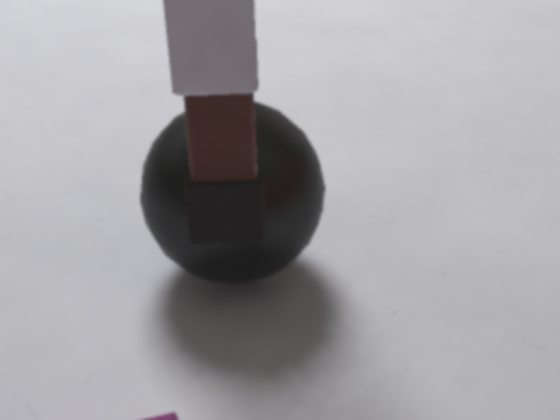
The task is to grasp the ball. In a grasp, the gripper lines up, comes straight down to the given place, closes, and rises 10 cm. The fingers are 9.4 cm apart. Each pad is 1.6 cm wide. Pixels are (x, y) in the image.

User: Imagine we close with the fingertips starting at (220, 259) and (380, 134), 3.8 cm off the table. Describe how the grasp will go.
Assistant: It slips out as the fingers close.
